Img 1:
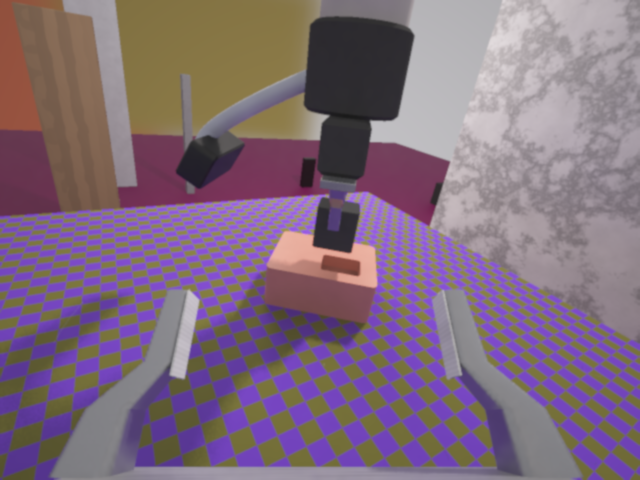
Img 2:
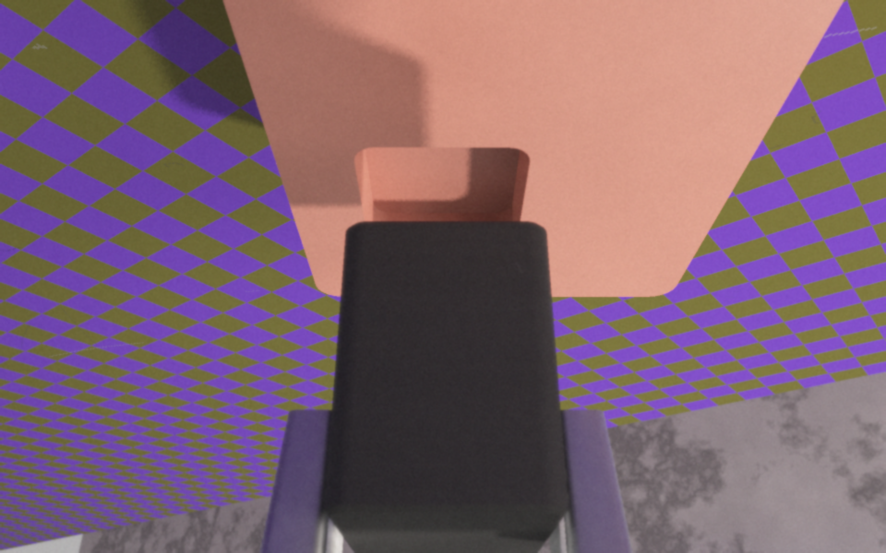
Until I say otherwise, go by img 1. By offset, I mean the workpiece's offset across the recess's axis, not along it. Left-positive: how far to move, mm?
-11.2 mm
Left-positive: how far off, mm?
11.2 mm
